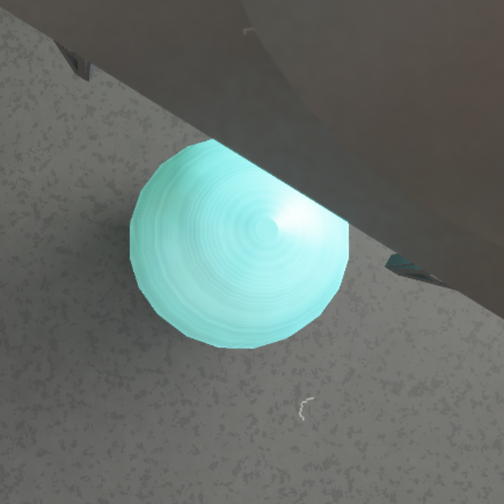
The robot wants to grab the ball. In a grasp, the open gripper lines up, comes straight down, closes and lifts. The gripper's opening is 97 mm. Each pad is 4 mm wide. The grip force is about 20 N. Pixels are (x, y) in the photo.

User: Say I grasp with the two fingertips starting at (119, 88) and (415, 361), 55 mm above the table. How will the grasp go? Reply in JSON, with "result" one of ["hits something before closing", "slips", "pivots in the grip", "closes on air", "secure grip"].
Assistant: {"result": "slips"}
